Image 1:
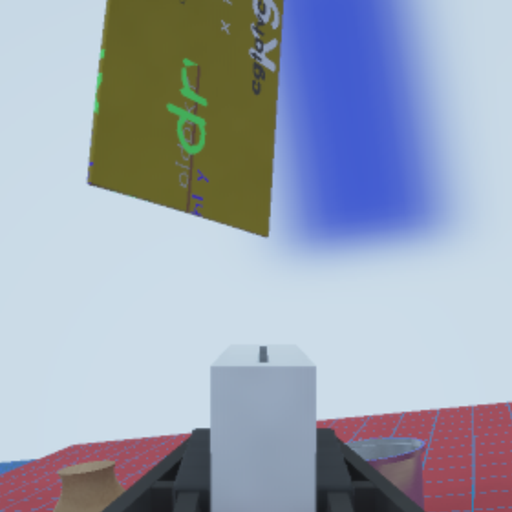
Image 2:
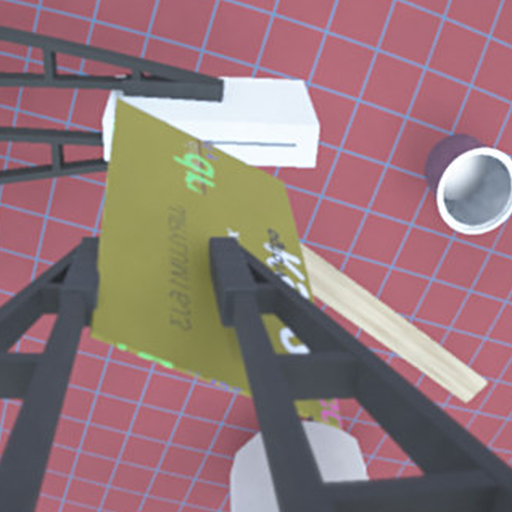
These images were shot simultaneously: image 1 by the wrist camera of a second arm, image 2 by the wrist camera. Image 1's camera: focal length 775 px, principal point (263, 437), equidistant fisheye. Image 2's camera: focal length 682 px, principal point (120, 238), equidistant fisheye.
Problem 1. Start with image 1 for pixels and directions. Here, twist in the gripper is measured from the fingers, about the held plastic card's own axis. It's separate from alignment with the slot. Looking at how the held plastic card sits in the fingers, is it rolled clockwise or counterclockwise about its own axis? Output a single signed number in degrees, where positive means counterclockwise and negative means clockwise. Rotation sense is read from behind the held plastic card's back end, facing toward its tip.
-30
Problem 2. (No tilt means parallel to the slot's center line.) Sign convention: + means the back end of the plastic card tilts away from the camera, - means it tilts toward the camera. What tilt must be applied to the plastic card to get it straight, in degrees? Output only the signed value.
-3
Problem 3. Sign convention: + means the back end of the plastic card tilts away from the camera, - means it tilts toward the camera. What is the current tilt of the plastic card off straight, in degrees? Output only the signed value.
+3
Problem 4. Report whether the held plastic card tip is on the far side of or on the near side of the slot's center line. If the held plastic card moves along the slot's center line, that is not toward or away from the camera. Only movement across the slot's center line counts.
Near side
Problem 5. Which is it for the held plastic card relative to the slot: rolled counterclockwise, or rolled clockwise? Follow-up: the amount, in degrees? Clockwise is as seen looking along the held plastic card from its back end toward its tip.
Clockwise, 30°
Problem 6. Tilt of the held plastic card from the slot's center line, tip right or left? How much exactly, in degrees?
Left, 4°
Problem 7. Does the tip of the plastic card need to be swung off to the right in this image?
Yes.
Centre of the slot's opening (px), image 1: (263, 352)
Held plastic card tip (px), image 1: (191, 214)
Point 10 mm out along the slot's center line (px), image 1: (263, 297)
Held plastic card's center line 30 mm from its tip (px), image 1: (204, 58)
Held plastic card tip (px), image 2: (203, 141)
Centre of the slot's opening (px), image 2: (210, 142)
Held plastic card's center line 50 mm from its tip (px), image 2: (216, 258)
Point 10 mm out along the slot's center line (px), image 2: (211, 157)
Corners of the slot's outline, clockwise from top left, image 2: (127, 138), (293, 143), (293, 147), (127, 142)
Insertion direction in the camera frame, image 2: [0.10, -0.57, 0.82]
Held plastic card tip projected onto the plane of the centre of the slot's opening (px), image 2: (203, 105)
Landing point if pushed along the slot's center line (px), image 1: (192, 353)
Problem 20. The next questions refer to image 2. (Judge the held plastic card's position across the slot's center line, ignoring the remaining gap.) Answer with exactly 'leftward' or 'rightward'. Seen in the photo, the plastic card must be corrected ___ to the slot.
rightward
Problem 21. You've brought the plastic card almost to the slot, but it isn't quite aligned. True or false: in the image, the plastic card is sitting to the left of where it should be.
True
